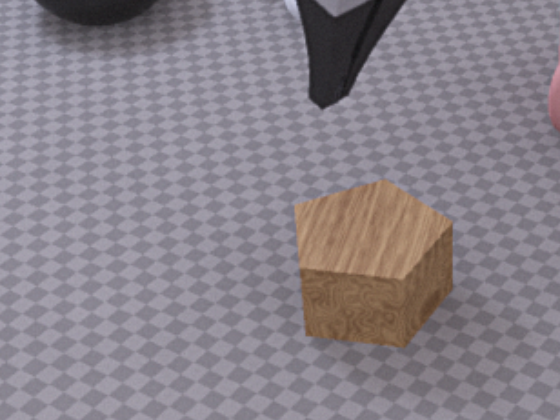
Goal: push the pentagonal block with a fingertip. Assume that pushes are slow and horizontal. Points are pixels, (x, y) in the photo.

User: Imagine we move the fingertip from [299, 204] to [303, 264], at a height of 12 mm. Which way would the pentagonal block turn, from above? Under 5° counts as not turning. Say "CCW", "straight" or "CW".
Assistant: CCW
